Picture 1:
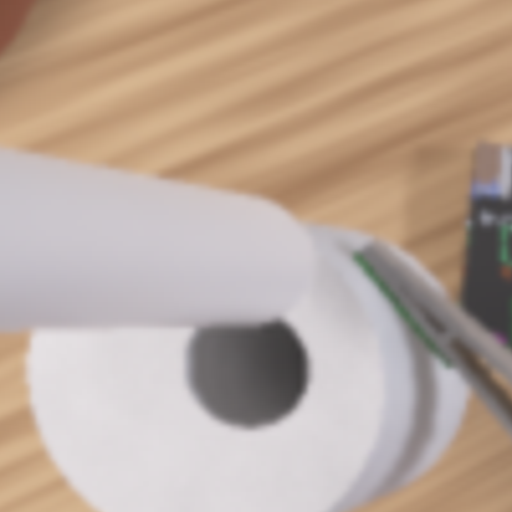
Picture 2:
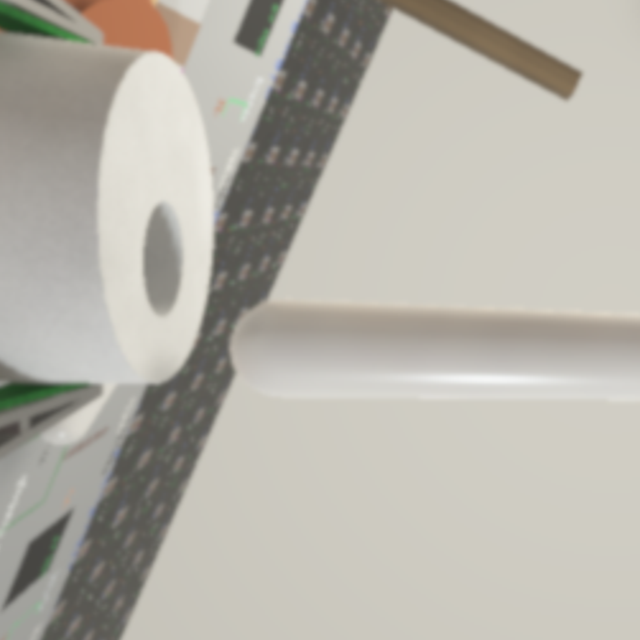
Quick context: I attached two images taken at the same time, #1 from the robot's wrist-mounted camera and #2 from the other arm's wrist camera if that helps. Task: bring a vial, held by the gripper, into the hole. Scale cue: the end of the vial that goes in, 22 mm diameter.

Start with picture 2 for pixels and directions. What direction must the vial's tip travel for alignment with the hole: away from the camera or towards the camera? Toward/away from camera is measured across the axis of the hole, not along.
Towards

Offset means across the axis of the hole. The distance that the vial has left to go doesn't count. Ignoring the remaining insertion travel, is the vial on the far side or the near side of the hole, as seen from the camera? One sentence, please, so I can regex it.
It is on the far side.

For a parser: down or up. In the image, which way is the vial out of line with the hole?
down

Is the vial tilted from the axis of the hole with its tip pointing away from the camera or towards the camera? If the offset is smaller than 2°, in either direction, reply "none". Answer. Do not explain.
none
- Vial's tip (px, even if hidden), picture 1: x=270, y=262
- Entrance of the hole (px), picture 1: x=246, y=367
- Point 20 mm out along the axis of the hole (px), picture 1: x=198, y=372
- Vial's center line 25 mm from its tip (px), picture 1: x=208, y=257
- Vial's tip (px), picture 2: x=232, y=346
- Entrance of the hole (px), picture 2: x=164, y=259
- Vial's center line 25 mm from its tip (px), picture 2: x=354, y=349
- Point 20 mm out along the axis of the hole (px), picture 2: x=275, y=265
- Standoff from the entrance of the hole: 1.01 cm
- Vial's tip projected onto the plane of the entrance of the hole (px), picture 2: x=180, y=345
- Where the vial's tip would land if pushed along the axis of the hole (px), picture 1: x=292, y=264

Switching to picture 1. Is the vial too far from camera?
No

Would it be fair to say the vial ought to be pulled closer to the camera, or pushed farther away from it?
pushed
